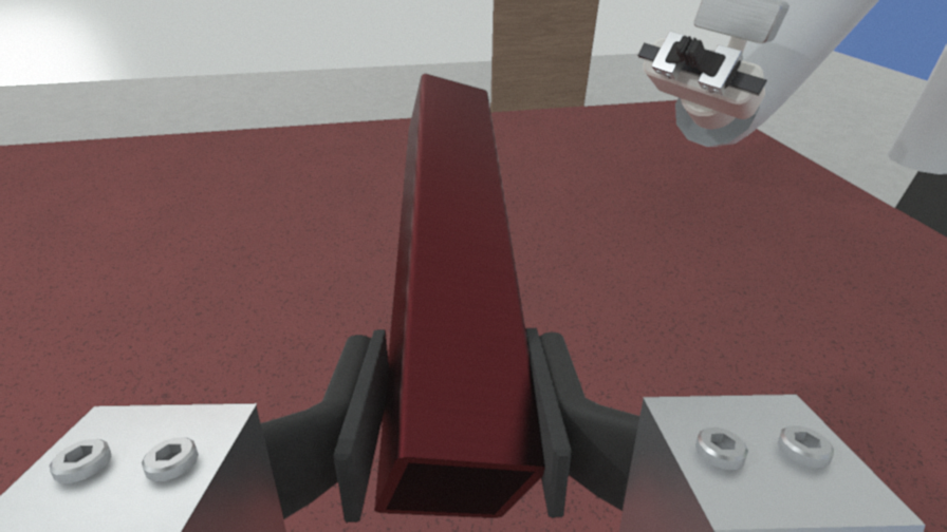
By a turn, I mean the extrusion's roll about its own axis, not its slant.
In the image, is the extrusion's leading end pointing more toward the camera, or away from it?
away
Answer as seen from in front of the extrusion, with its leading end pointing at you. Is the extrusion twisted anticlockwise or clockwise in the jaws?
anticlockwise
